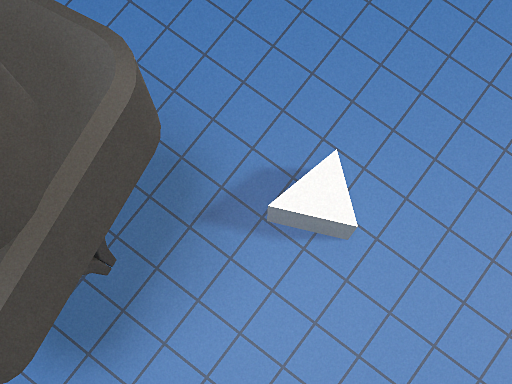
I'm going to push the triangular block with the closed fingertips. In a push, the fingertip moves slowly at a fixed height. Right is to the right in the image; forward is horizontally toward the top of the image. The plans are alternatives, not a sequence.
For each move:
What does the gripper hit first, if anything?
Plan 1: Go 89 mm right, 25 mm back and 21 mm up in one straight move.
Nothing
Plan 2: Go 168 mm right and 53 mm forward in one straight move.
The triangular block
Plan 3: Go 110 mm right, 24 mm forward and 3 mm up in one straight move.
The triangular block
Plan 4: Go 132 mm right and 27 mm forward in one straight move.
The triangular block
